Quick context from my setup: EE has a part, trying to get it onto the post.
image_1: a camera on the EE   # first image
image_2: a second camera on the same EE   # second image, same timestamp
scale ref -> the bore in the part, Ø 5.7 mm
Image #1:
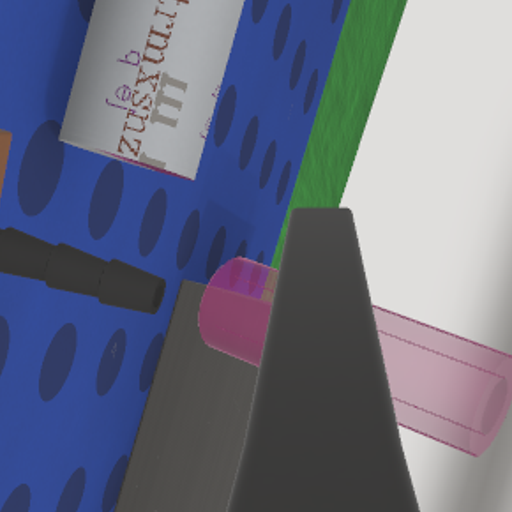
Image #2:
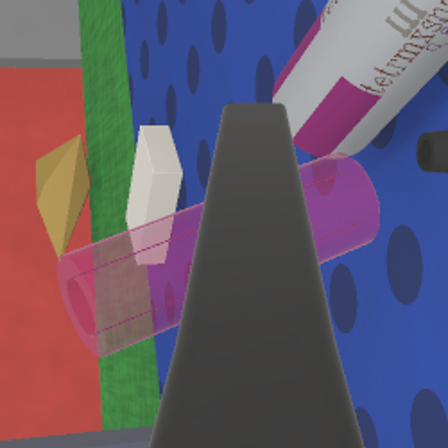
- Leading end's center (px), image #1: (226, 301)
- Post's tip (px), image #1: (158, 296)
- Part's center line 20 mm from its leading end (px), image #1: (391, 366)
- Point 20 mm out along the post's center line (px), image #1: (330, 349)
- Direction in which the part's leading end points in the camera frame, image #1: [-0.84, -0.33, 0.43]
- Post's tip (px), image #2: (425, 152)
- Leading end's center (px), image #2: (351, 197)
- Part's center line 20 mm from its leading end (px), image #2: (184, 265)
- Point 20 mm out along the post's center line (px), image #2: (245, 155)
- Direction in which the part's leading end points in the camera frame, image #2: [0.84, -0.34, 0.43]
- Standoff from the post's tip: 8 mm
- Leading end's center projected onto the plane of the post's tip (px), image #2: (424, 195)
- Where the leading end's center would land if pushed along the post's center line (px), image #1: (152, 279)
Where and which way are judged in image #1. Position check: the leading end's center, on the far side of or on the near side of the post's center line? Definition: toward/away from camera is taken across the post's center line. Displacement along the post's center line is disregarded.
Near side
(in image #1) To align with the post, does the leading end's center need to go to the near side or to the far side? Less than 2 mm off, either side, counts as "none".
Far side
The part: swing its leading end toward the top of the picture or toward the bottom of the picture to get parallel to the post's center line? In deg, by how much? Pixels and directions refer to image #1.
3.9° down
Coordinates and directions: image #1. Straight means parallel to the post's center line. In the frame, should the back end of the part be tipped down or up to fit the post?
up
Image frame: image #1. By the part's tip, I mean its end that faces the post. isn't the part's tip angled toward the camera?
no
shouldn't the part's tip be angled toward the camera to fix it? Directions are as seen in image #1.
yes
